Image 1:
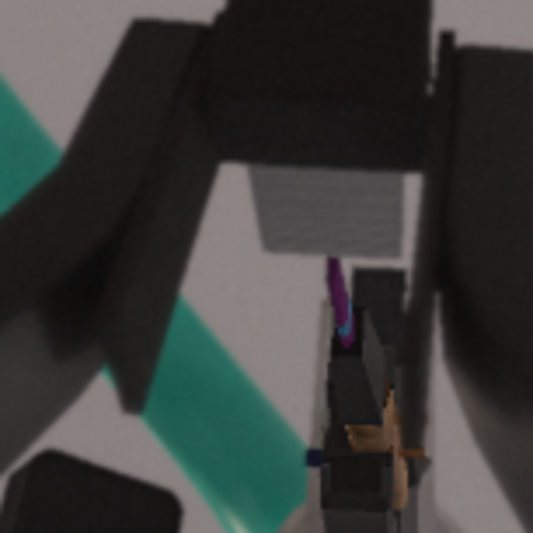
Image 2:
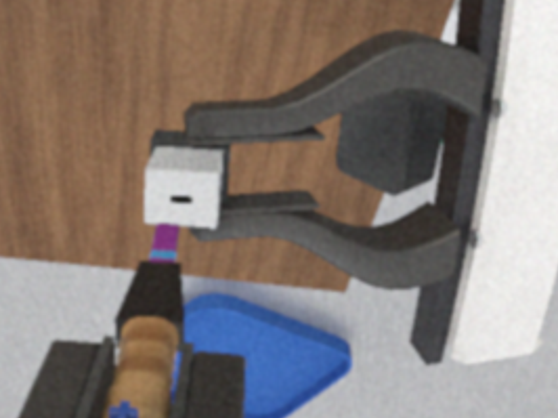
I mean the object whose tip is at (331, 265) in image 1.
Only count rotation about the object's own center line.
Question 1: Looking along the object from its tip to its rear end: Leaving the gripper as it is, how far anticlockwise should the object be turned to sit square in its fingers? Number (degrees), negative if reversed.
0
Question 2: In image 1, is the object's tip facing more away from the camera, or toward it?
Toward
